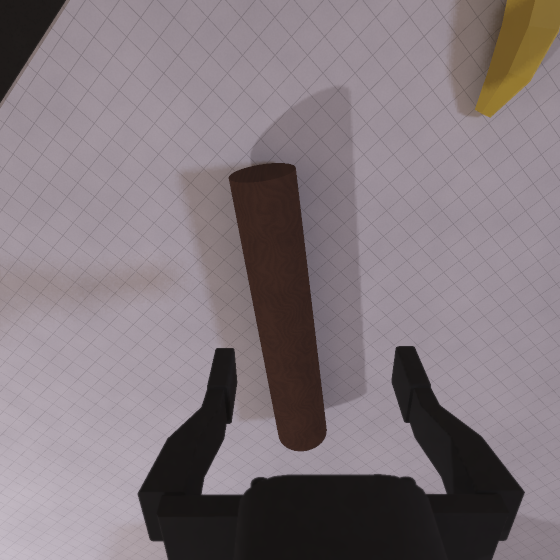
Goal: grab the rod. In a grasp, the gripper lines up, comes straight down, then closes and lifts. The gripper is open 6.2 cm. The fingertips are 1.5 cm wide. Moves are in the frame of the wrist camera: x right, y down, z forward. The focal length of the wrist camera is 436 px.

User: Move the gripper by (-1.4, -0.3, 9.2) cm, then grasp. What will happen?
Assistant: It's held firmly, and lifts cleanly.

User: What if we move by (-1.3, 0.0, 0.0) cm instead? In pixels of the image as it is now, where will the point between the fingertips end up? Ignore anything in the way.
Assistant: (280, 365)

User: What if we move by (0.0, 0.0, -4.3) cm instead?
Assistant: (325, 393)

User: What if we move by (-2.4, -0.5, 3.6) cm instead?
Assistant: (258, 339)

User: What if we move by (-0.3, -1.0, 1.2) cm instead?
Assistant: (303, 334)

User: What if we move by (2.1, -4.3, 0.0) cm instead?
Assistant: (367, 256)

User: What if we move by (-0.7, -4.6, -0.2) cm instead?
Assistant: (297, 248)

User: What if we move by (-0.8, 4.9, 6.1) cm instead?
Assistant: (290, 433)

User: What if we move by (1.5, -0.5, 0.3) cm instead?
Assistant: (350, 351)
